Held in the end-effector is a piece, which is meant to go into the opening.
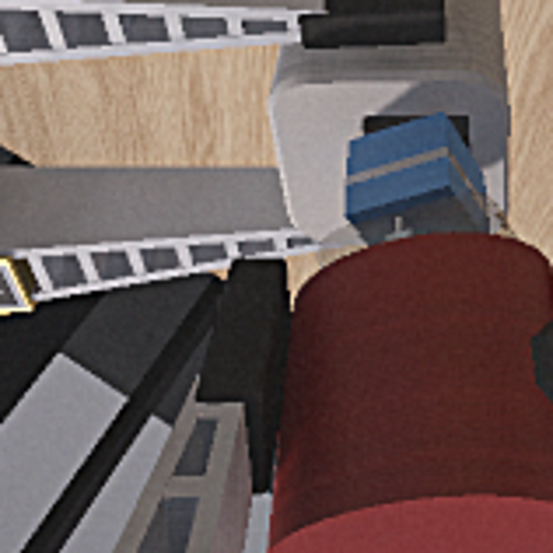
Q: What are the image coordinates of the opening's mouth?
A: [417, 152]

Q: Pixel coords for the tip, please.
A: [417, 155]

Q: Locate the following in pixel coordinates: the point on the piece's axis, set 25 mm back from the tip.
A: [420, 295]

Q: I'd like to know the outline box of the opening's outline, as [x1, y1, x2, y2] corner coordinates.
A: [361, 114, 470, 187]

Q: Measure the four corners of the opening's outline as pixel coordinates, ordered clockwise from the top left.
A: [361, 116], [469, 114], [470, 186], [369, 187]

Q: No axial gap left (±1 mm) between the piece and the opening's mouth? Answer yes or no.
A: yes

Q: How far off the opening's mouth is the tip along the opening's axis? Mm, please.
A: 0.7 mm

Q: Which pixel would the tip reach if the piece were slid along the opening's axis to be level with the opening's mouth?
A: [417, 152]

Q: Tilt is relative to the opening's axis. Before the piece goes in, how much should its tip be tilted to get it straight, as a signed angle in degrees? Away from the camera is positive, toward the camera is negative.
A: +2°

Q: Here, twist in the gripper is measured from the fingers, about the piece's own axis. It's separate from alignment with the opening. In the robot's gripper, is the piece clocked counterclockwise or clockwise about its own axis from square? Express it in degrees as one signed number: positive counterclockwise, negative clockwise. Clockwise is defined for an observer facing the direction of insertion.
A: 23

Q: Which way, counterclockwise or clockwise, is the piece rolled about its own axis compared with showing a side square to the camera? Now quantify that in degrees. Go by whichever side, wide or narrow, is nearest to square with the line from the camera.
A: 23 degrees counterclockwise

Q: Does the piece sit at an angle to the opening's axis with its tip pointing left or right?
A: left

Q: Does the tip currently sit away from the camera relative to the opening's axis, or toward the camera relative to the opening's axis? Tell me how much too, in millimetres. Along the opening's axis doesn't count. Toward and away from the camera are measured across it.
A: 0.0 mm

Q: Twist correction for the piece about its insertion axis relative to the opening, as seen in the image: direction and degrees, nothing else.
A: clockwise 21°

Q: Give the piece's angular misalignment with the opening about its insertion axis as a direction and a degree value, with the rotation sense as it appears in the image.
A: anticlockwise 21 deg
